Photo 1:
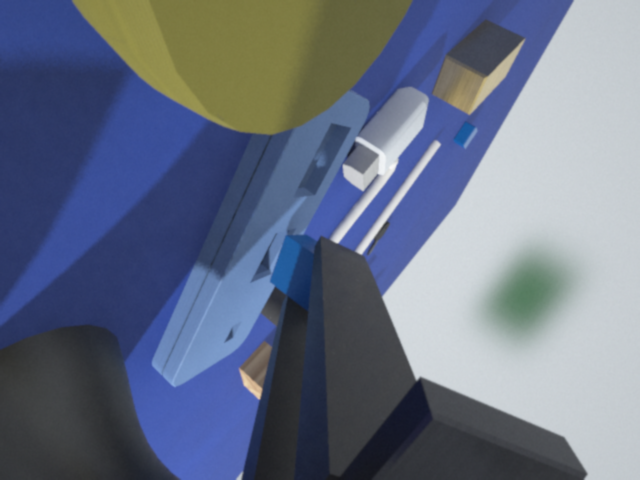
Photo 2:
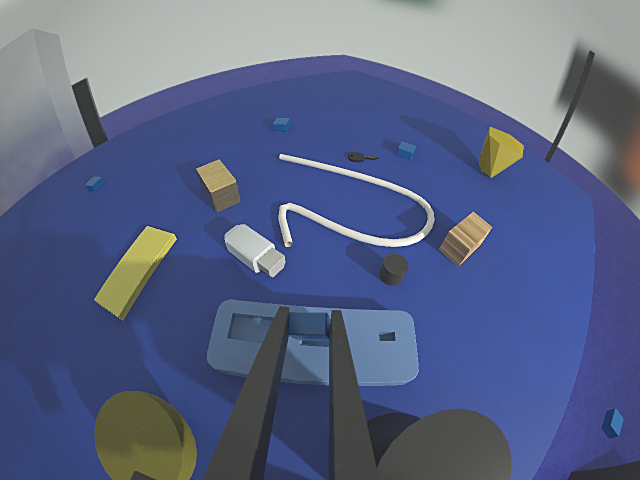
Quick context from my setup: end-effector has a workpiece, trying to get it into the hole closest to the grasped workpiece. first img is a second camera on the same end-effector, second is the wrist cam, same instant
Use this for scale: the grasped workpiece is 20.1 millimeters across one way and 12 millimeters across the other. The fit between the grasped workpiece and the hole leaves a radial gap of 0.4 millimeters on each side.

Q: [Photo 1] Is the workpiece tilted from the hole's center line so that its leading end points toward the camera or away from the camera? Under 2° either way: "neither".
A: away
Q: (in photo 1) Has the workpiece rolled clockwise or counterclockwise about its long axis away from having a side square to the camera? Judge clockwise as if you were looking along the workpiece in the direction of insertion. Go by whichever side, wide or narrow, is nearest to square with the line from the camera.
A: counterclockwise
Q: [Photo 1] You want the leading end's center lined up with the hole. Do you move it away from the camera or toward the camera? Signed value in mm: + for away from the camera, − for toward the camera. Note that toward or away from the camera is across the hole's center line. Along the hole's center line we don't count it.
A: 1
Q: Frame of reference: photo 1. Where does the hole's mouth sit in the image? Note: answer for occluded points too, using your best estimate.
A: [273, 255]
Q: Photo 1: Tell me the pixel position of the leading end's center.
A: [286, 256]
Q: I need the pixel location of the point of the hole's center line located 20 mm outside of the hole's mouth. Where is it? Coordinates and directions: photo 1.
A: [312, 285]
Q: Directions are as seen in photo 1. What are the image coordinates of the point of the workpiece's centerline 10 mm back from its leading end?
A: [304, 269]
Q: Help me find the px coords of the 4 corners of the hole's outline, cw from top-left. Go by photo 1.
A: [276, 236], [292, 231], [271, 272], [253, 279]
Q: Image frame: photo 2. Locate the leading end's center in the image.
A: [314, 330]
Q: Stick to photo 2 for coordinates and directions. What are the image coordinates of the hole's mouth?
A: [319, 334]
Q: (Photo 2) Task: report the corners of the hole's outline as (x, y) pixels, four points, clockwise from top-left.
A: [303, 323], [337, 325], [336, 345], [301, 342]
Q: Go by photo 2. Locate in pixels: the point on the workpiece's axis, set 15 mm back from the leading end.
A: [310, 326]
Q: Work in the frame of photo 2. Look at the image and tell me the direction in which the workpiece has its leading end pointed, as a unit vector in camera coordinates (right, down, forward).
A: [0.13, 0.46, 0.88]
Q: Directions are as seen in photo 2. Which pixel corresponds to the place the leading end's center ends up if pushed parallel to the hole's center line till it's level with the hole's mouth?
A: [314, 334]
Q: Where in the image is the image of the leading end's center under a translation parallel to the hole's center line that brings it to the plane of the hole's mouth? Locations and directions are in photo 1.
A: [276, 249]
